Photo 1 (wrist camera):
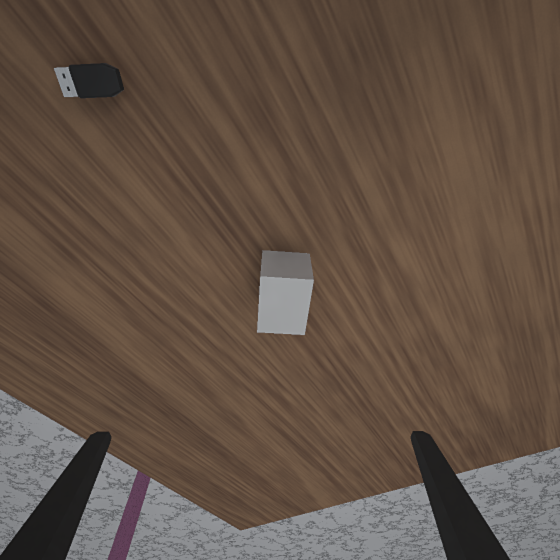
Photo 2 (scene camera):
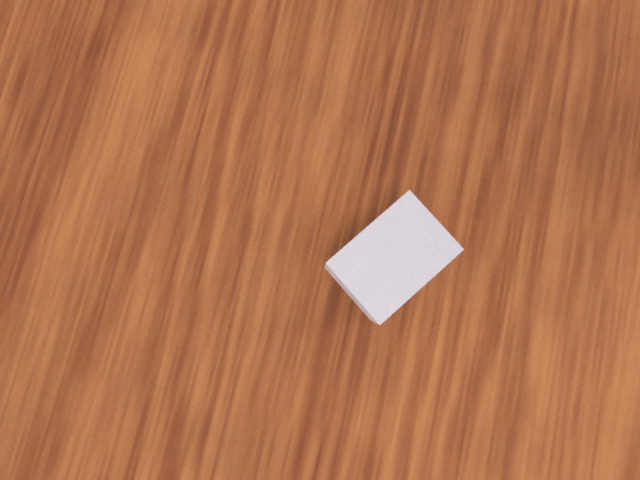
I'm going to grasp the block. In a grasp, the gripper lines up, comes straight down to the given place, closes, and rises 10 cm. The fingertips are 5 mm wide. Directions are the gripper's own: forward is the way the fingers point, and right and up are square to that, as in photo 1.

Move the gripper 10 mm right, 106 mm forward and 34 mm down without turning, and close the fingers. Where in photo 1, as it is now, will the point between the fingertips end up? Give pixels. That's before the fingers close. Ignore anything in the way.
(283, 314)

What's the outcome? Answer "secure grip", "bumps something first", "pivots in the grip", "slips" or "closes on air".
closes on air

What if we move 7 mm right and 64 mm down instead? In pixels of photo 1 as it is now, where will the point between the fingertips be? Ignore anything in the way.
(279, 511)

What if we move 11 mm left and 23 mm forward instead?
(237, 381)

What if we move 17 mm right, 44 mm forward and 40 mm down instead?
(297, 398)

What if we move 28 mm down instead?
(263, 473)
